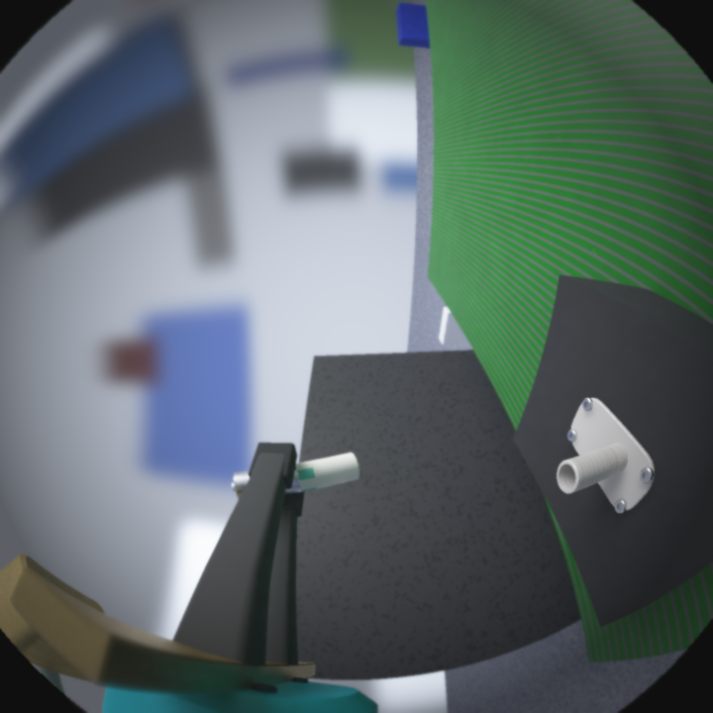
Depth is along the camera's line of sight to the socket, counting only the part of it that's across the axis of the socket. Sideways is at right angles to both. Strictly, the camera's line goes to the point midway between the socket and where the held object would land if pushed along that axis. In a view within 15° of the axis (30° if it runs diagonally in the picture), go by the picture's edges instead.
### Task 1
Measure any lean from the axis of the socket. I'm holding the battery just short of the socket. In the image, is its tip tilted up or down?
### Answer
Up
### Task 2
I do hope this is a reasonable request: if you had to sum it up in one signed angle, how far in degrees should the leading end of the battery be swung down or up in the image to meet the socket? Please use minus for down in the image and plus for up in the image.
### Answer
-13.0°
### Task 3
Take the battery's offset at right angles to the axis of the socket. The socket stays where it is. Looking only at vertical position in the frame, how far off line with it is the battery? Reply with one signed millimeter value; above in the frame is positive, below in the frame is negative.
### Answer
+17.5 mm
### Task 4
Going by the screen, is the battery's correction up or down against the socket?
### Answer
The correction is down on the screen.
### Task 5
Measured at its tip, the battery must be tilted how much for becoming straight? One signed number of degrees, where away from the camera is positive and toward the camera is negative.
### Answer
-17.8°
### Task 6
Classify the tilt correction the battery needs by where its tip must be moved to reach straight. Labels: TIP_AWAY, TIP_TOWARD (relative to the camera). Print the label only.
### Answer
TIP_TOWARD
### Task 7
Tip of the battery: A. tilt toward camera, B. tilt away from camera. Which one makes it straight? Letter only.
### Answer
A
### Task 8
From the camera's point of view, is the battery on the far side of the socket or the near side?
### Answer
The far side
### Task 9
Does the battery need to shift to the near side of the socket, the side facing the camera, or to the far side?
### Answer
near
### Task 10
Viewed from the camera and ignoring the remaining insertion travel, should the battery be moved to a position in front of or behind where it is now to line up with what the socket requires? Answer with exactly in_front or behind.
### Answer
in_front
